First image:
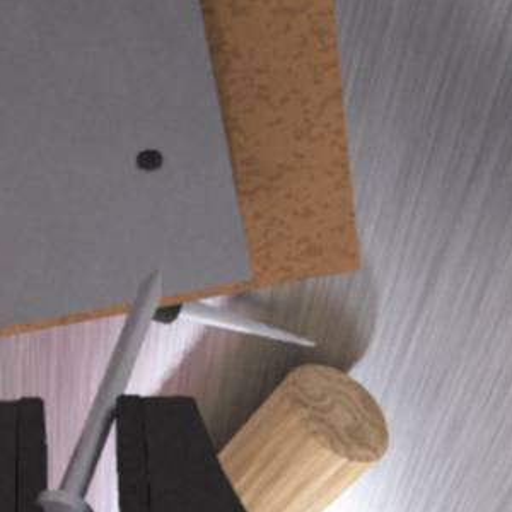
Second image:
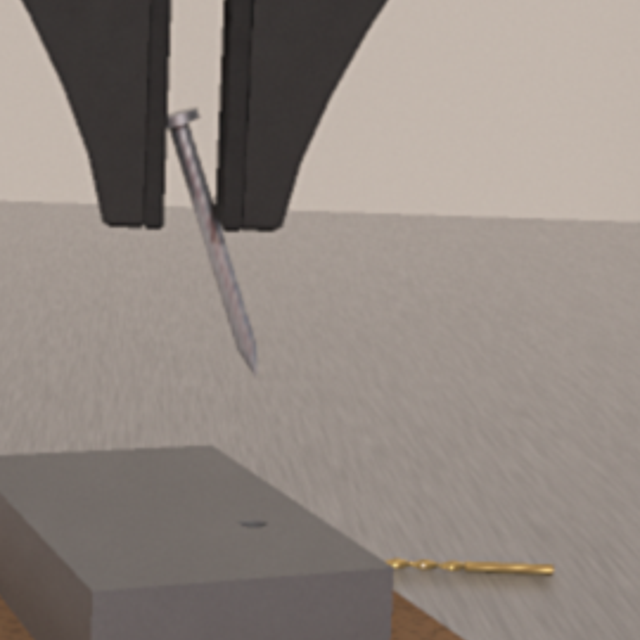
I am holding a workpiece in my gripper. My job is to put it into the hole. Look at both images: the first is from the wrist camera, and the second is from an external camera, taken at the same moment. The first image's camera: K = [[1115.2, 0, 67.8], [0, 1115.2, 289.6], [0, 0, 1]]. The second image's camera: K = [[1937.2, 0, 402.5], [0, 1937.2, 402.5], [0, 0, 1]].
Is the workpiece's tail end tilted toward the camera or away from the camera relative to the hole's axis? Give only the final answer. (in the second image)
toward

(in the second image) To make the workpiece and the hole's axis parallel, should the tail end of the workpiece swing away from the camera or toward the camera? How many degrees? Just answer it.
away, 3°

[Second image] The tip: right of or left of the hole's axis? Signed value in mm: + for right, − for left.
-0.2
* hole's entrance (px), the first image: (149, 160)
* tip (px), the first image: (158, 268)
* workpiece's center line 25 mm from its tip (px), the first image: (73, 488)
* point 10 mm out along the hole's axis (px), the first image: (156, 226)
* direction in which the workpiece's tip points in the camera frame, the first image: [0.31, -0.67, 0.67]
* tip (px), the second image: (255, 374)
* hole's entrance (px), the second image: (252, 523)
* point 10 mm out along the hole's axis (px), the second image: (255, 430)
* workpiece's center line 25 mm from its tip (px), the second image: (183, 142)
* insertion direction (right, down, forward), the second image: [-0.05, 0.98, 0.19]
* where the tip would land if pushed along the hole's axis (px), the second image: (250, 523)
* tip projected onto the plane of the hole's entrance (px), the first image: (147, 160)

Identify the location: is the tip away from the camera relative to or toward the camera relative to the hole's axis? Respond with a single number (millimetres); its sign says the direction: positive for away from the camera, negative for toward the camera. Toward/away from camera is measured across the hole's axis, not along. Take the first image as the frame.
-0.1
